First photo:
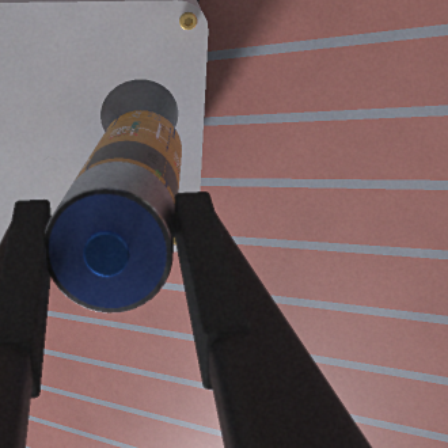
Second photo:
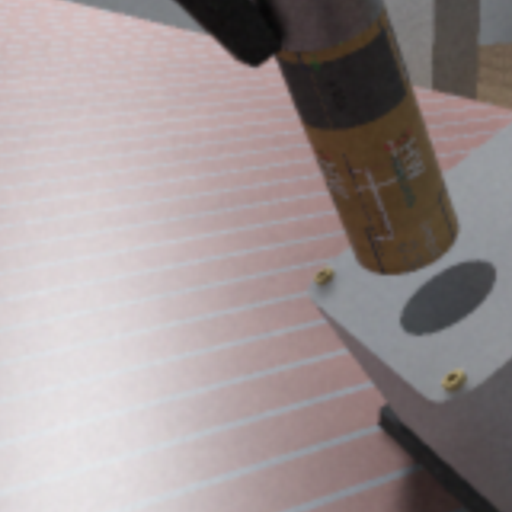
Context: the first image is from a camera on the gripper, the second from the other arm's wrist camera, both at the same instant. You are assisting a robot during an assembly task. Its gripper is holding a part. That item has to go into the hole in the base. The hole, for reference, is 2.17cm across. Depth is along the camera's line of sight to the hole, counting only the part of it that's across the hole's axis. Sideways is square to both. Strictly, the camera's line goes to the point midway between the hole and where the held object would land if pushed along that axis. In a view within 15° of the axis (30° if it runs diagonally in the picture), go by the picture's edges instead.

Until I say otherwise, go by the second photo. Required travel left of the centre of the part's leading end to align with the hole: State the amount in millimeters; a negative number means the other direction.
-0.3
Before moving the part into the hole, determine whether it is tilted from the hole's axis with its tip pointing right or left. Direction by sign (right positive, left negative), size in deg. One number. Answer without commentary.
-11
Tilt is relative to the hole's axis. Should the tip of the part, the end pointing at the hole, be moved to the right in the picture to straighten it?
Yes
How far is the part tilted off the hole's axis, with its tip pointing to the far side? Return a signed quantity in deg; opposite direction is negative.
+14
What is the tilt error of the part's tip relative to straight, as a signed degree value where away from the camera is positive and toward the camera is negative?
+14°
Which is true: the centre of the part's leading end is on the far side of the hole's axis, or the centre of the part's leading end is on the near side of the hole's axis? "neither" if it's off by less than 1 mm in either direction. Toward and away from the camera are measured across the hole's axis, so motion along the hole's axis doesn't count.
Far side
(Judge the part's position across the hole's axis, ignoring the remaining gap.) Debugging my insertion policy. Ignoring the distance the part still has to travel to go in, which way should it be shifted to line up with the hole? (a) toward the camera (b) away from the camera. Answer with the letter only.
a
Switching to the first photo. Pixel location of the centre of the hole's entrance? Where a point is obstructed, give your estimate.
(139, 115)
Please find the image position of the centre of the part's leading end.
(141, 149)
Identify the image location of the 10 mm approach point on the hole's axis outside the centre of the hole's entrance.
(141, 131)
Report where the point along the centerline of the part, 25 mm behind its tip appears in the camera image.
(132, 175)
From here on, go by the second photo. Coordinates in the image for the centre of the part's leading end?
(407, 239)
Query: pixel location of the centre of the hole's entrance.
(448, 296)
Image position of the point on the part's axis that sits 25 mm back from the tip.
(370, 141)
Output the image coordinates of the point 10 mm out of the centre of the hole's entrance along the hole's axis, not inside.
(422, 259)
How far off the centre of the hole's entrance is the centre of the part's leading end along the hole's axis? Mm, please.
14.0 mm
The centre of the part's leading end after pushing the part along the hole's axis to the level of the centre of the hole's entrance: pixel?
(442, 291)
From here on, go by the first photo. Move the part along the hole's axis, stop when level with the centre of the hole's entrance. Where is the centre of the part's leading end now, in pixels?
(138, 125)
